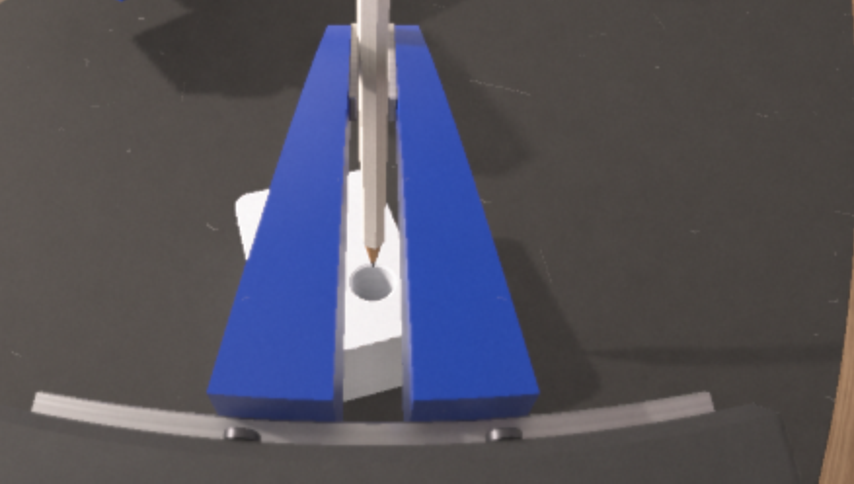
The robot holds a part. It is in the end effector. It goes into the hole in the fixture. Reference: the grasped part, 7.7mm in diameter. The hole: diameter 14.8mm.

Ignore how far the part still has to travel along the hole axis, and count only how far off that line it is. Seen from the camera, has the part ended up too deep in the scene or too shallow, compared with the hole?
Too deep
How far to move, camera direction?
2 mm toward the camera.
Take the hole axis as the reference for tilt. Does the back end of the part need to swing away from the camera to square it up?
Yes
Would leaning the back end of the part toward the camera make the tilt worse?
Yes
